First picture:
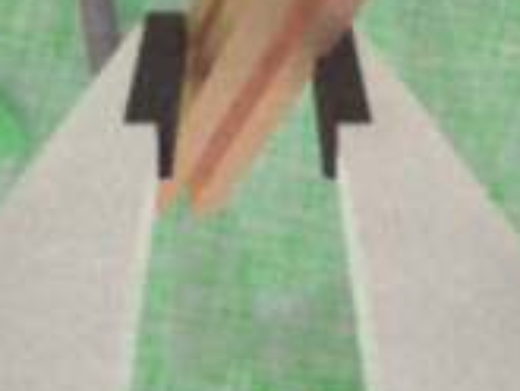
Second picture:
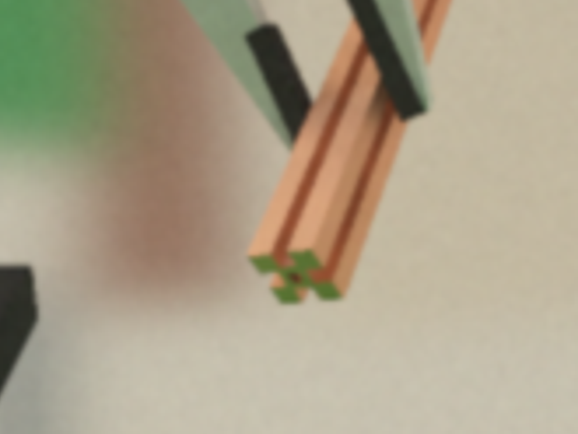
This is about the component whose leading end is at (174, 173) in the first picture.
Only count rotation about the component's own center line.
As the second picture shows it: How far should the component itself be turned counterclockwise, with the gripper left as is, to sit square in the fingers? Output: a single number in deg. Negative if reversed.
6
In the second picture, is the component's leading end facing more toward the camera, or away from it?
Toward
